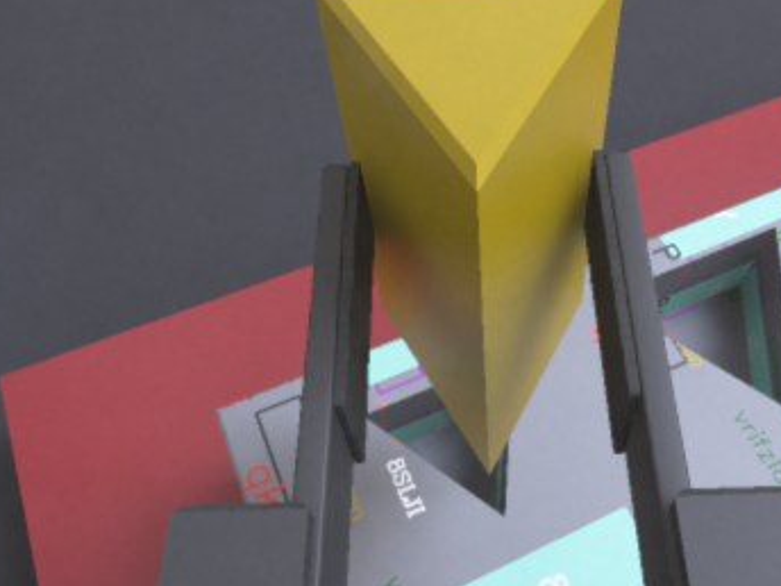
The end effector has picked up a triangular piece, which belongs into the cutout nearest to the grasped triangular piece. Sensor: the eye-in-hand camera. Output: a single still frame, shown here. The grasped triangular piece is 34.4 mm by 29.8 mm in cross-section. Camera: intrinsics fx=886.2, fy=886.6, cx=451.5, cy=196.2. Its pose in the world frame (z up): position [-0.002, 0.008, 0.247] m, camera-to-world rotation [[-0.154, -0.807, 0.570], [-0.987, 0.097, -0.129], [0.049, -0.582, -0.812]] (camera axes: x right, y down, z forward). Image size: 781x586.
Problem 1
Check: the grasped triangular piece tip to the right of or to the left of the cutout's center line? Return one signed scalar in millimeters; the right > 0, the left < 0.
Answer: 2.4

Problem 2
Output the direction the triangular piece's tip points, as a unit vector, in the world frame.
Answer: [-0.04, -0.09, -0.99]

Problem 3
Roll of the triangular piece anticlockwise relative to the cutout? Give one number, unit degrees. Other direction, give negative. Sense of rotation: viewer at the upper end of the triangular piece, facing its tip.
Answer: -24

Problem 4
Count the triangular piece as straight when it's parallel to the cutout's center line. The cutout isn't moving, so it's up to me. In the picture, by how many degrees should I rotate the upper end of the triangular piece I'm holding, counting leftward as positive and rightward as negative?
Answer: -6°

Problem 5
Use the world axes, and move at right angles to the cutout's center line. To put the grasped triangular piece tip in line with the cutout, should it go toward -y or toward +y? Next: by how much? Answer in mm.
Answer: +y, 1.2 mm

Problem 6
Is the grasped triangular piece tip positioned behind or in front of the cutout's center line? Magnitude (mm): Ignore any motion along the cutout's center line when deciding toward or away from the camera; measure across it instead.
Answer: In front, 3.3 mm

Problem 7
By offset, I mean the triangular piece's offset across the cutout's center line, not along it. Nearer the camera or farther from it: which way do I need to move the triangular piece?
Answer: Farther from it.

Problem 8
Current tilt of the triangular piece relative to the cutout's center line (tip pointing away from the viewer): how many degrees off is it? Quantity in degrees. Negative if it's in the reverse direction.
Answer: -1

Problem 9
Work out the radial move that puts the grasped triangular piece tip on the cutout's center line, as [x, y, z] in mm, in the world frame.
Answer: [3.9, 1.2, 0.0]

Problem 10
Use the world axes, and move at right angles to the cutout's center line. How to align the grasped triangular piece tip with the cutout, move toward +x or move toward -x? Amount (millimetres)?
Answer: +x, 3.9 mm

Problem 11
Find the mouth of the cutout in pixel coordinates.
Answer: (460, 425)

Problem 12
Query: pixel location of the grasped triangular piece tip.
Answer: (484, 360)

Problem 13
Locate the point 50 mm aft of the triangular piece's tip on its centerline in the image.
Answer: (476, 173)

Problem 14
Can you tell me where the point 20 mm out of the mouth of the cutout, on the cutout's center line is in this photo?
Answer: (466, 385)

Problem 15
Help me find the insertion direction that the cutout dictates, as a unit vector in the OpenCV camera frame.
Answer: [-0.05, 0.58, 0.81]

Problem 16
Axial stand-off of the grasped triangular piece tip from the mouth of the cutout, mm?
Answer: 38.8 mm

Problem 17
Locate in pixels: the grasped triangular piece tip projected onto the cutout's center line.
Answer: (473, 340)

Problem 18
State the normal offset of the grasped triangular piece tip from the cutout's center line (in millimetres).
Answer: 4.1 mm

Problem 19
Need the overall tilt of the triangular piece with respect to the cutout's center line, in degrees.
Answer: 6 deg
